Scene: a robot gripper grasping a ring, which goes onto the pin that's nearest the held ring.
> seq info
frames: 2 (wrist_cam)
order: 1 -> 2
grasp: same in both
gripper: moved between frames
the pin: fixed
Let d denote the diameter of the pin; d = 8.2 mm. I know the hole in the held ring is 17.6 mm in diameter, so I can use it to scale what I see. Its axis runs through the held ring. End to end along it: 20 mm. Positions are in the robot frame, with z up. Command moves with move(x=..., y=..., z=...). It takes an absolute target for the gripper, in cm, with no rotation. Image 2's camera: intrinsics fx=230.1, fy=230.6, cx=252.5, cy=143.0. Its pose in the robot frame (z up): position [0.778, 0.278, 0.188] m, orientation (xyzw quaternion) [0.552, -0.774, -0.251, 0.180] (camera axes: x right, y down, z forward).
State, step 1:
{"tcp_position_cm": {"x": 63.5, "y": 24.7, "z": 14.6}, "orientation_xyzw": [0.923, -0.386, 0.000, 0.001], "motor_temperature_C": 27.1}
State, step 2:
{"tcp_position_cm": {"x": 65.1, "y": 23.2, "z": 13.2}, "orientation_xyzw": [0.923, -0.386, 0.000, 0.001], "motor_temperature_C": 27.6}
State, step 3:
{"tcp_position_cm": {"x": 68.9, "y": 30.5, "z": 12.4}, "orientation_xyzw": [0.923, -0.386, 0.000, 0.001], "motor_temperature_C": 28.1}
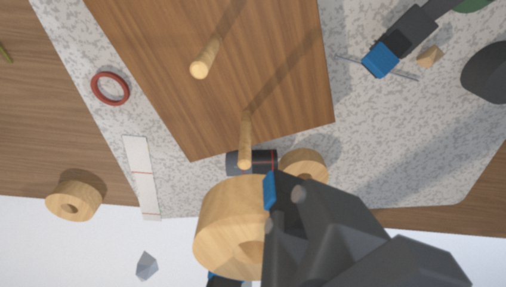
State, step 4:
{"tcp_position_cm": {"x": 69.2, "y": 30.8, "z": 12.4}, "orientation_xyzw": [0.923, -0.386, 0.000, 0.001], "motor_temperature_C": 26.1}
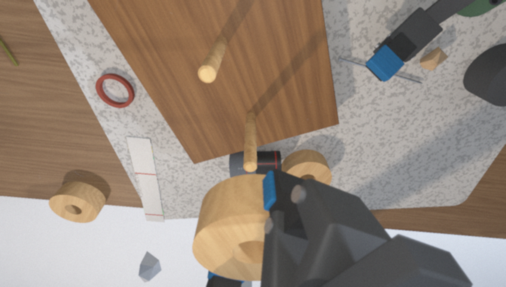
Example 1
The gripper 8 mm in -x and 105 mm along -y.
move(x=68.4, y=20.3, z=12.4)

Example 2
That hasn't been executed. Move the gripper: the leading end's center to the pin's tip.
move(x=69.0, y=31.1, z=9.1)

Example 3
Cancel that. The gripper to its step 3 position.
move(x=68.9, y=30.5, z=12.4)

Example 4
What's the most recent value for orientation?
[0.923, -0.386, 0.000, 0.001]
